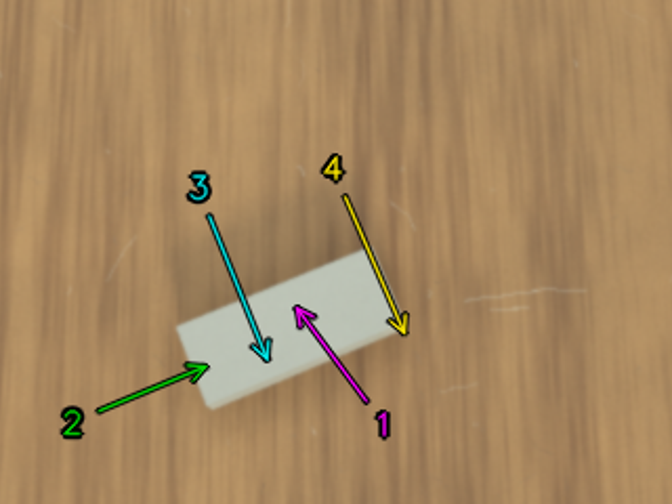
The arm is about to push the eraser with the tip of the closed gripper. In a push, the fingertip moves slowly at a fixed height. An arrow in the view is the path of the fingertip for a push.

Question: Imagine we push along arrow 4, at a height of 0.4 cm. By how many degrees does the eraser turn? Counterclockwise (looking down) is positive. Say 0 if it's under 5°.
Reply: -42
